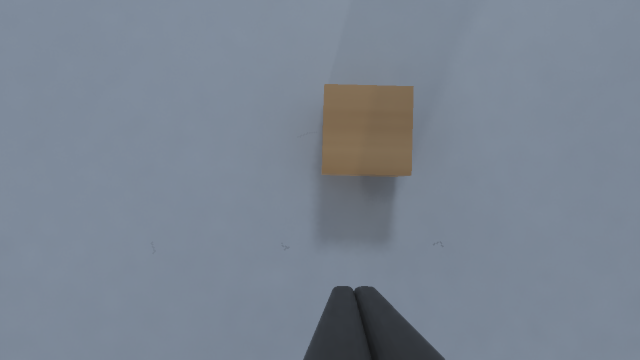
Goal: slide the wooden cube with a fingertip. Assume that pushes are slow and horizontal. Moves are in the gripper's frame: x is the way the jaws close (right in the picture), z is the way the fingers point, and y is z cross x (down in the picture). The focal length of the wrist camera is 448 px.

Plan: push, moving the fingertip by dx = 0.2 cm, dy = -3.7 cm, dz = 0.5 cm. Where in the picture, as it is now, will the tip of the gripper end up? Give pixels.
(362, 164)

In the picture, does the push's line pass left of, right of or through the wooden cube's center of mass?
Through it

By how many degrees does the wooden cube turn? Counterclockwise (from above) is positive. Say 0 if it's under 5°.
0
